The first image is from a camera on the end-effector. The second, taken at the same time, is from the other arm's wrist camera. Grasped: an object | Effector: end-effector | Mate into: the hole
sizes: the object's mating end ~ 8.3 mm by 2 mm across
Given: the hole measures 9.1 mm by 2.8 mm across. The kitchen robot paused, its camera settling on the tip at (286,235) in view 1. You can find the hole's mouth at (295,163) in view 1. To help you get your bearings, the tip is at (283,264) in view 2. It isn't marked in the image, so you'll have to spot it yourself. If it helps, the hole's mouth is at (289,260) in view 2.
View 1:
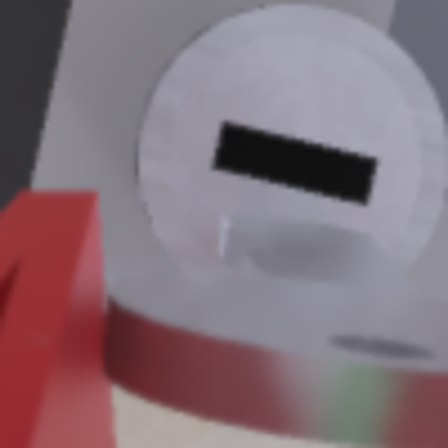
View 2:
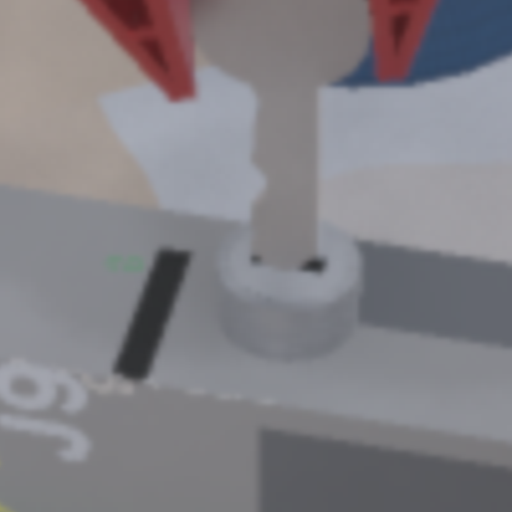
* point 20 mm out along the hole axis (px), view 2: (290,134)
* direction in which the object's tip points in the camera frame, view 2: [-0.05, 0.68, 0.74]

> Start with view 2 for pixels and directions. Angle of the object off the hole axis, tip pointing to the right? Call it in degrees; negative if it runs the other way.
1

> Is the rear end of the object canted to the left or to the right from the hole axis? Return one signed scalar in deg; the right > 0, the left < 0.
-1
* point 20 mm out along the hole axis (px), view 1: (334,184)
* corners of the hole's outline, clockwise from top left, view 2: (255,247), (327,259), (323,274), (250,262)

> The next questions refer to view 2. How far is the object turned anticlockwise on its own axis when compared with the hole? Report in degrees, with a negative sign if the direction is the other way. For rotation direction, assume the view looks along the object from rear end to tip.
6

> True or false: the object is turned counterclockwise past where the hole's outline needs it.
True
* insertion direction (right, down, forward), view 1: [-0.12, -0.19, 0.97]
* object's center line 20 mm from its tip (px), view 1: (317,288)
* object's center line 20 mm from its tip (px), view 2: (282,140)
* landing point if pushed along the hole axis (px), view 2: (283,282)
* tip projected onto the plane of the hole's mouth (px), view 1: (282,231)

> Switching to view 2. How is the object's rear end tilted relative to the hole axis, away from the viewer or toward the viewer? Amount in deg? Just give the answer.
3 degrees toward

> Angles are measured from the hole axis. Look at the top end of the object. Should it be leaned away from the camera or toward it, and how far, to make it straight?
Away from the camera, 3 degrees

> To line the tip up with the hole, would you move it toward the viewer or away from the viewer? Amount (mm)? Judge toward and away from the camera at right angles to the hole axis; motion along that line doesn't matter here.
3.8 mm away
